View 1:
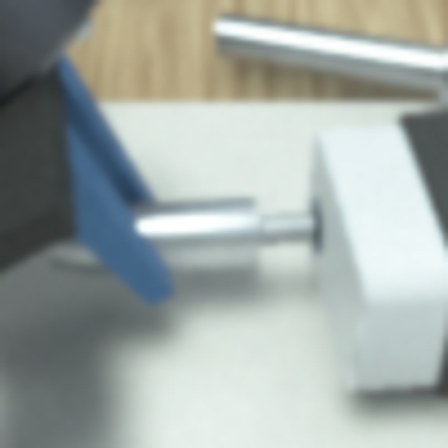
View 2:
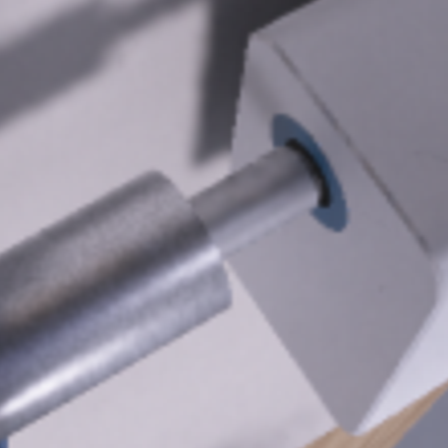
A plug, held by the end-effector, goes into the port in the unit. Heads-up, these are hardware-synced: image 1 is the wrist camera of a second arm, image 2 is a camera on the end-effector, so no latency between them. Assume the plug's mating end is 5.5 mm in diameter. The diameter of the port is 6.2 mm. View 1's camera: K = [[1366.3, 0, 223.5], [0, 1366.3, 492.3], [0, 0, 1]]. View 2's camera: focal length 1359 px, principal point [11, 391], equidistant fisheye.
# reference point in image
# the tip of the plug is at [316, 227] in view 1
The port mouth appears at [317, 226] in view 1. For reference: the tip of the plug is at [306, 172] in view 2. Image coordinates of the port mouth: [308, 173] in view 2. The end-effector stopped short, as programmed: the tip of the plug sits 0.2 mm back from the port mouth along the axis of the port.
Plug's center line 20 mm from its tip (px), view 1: [205, 234]
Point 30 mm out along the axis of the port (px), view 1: [150, 236]
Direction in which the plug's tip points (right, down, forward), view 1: [0.99, -0.08, 0.11]
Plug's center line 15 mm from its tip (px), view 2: [143, 264]
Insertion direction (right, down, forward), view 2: [0.86, -0.50, 0.08]
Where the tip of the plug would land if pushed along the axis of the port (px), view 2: [307, 171]
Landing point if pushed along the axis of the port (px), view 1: [317, 227]
